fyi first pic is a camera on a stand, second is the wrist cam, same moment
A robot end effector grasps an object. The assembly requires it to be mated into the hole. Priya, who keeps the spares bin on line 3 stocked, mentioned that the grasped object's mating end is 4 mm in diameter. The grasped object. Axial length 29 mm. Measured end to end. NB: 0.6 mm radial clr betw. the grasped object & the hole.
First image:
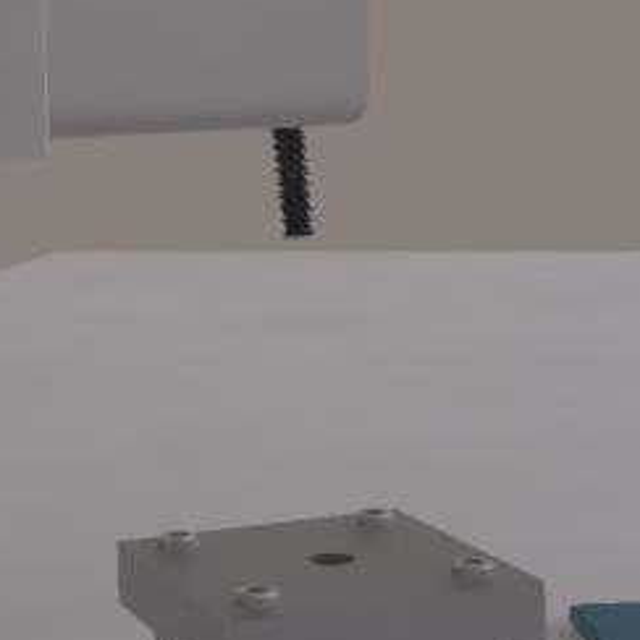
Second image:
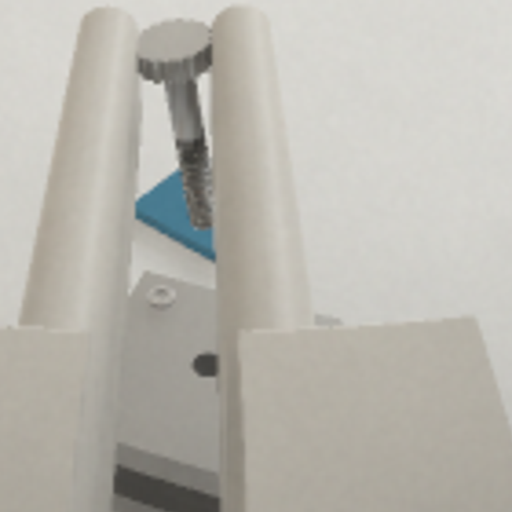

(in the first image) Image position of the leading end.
(299, 238)
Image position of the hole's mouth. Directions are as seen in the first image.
(331, 559)
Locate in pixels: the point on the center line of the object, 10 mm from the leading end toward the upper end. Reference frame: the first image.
(289, 146)
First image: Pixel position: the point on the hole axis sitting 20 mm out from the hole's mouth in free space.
(327, 380)
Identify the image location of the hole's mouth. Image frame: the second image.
(208, 365)
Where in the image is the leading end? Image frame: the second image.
(204, 220)
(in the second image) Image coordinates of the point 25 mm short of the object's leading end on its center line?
(177, 66)
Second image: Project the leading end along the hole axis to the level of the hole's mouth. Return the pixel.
(203, 379)
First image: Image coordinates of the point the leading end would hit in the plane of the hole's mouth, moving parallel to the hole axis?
(306, 563)
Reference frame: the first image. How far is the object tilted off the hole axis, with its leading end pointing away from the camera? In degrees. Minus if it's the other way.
-6
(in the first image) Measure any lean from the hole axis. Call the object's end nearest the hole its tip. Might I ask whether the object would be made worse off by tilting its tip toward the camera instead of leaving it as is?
Yes
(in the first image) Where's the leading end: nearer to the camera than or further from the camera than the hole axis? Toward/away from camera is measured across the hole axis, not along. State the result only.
nearer
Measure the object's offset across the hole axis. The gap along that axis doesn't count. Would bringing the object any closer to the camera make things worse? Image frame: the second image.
Yes
